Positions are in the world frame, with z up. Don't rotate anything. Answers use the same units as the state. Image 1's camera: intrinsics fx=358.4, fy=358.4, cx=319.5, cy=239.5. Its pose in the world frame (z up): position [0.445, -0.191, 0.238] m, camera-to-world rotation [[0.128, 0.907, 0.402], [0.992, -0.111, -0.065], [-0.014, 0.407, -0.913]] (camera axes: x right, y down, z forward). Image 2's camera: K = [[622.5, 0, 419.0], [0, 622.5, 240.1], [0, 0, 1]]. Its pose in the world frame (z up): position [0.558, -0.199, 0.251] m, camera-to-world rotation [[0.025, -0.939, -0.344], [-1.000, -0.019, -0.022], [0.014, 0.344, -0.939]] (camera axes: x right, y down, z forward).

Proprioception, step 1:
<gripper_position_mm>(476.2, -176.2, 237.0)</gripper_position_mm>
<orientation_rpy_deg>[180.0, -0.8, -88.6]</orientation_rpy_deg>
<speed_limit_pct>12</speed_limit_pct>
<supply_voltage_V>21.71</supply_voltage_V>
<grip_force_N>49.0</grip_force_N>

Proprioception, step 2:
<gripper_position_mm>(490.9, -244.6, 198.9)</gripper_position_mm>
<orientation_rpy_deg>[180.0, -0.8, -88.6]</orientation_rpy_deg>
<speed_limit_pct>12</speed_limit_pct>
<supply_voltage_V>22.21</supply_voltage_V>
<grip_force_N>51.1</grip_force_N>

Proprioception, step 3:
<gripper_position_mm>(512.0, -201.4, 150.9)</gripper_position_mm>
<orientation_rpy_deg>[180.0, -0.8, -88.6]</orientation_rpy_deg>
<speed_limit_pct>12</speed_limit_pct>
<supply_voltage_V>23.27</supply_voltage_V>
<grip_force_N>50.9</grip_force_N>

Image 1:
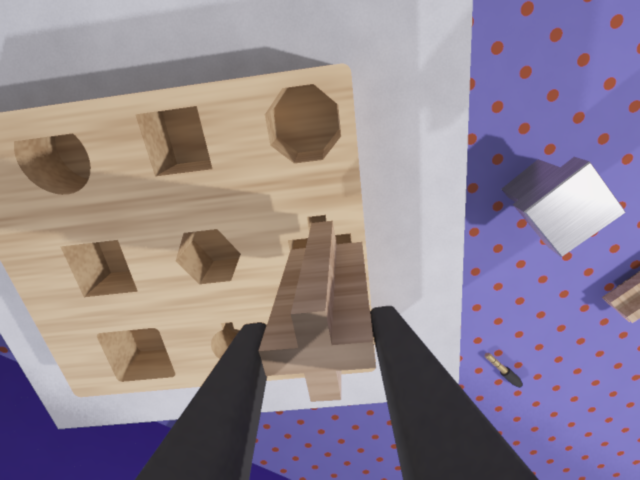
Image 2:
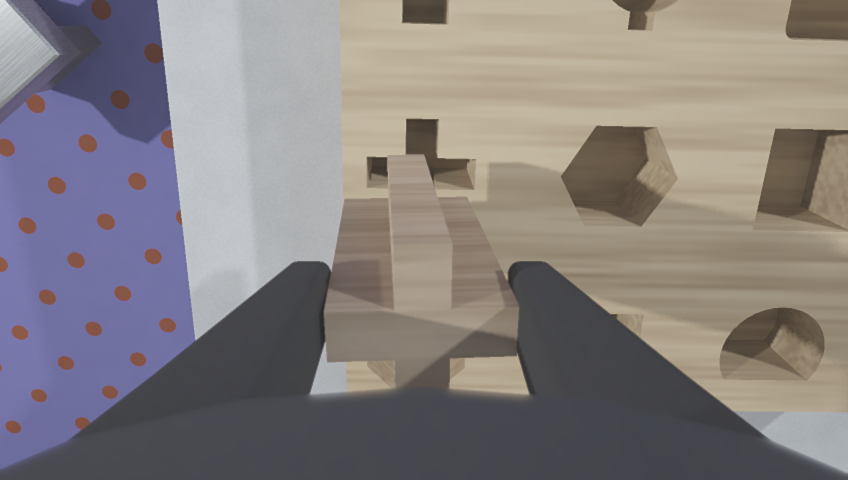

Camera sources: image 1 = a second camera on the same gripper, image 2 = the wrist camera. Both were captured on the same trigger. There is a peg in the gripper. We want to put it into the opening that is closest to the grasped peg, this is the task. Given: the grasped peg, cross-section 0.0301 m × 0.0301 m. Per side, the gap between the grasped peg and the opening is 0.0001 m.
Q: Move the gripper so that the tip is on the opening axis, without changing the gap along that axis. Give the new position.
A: (517.1, -205.3, 150.9)
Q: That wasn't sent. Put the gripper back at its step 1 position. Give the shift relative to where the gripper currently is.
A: (-35.8, 25.2, 86.1)
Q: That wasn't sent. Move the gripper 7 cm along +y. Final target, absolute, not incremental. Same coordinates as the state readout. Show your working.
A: Now at (512.0, -201.4, 150.9)
Move by (0.0, 70.0, 0.0)
x: 512.0 + 0.0 = 512.0
y: -201.4 + 70.0 = -131.4
z: 150.9 + 0.0 = 150.9
=> (512.0, -131.4, 150.9)
